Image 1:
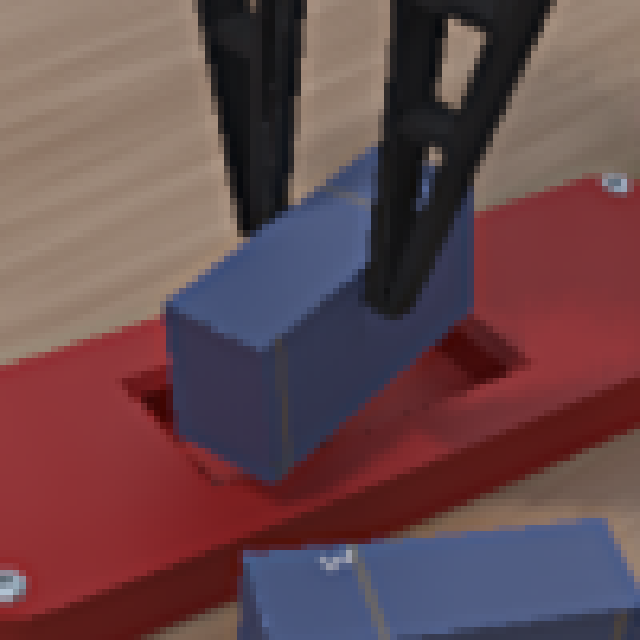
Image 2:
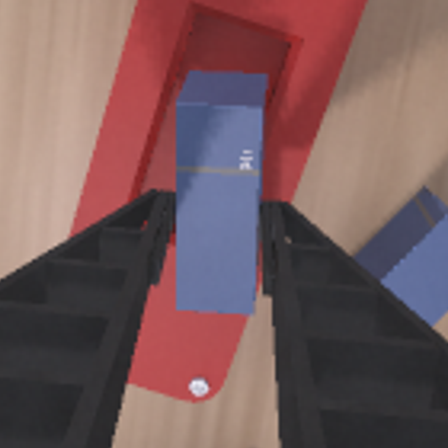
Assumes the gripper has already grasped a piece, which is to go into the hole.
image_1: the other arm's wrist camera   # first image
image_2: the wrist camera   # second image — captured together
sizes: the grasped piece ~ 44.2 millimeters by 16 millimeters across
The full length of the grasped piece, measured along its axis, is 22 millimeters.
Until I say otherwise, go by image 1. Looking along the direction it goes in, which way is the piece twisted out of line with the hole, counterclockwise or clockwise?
It's twisted 16.6° counterclockwise out of line.

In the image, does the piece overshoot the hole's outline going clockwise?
No.

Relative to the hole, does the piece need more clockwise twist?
Yes.

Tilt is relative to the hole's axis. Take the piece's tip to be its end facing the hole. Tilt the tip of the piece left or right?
Left

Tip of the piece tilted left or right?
Right

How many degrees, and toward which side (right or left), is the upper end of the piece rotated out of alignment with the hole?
6.4° to the left

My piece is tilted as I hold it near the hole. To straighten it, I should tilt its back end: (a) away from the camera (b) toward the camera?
a

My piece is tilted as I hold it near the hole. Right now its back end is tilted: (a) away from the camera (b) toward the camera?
b

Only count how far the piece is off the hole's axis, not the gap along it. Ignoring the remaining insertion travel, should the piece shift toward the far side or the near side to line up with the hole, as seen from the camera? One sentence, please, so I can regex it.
It should shift toward the far side.

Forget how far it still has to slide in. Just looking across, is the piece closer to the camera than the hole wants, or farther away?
closer

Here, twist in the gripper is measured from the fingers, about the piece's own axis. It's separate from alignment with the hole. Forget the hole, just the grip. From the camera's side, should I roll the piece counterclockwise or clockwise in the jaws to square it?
clockwise

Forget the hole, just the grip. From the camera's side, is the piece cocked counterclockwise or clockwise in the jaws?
counterclockwise
